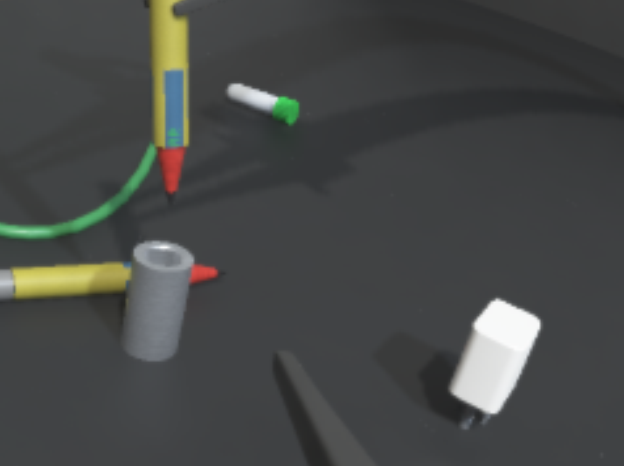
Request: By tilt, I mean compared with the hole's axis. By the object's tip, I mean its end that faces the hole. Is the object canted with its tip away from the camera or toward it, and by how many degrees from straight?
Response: Tip toward the camera, 9°

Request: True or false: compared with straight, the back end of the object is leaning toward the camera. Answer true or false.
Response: false

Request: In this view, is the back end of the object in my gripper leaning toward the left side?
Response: Yes

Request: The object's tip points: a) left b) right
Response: b
